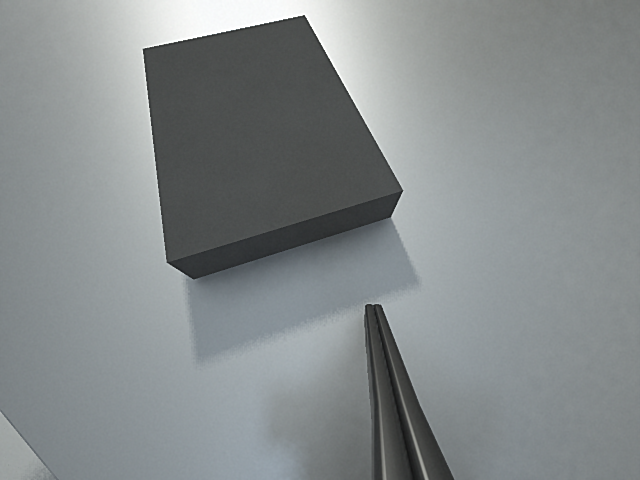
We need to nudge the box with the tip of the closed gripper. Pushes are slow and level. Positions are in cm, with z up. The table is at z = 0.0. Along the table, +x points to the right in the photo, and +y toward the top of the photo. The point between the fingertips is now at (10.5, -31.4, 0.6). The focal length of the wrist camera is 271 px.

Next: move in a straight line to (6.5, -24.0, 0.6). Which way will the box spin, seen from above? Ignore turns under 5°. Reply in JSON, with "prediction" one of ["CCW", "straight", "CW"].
{"prediction": "straight"}
